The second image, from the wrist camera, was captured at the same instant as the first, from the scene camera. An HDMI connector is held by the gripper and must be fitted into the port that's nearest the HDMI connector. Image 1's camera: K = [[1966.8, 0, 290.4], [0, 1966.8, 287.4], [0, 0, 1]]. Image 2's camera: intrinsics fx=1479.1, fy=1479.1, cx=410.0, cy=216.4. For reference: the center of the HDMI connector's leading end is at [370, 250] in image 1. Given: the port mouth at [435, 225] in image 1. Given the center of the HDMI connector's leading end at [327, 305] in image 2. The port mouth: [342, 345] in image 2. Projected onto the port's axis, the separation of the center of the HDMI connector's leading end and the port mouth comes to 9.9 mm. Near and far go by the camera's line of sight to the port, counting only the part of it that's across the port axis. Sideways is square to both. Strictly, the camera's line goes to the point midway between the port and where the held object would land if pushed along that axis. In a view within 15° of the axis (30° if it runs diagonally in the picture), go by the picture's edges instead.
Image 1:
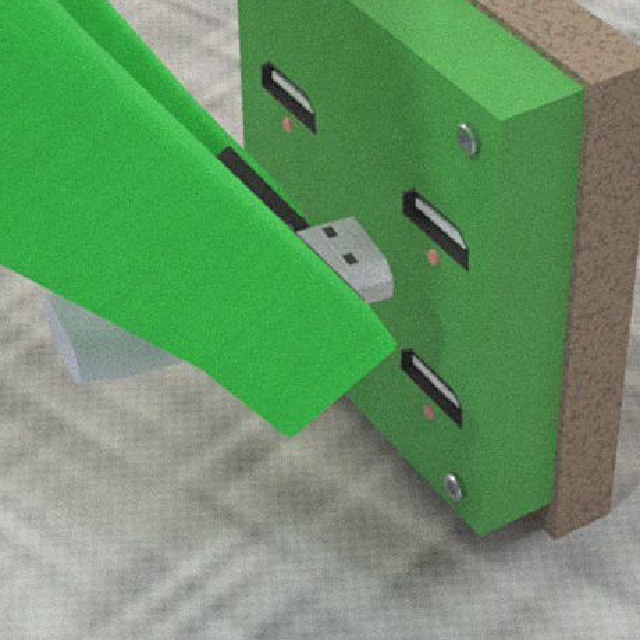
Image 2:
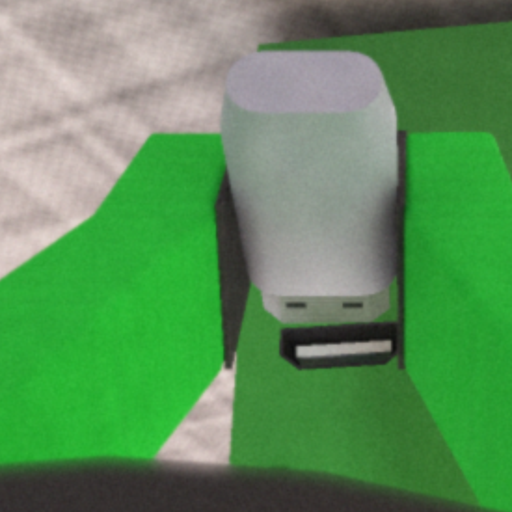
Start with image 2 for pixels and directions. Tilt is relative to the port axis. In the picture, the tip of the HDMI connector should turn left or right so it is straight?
right

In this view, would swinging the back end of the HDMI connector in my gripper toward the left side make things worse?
No

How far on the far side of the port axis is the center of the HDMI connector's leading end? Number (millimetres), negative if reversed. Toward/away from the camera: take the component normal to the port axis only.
0
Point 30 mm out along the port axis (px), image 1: [234, 305]
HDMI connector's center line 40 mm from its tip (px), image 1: [72, 336]
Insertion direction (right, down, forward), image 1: [0.86, -0.34, 0.39]
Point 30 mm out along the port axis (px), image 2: [289, 211]
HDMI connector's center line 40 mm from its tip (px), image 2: [305, 90]
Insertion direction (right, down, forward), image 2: [0.14, 0.52, 0.84]
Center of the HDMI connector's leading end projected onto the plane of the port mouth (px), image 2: [342, 345]
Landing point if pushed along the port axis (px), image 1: [435, 225]
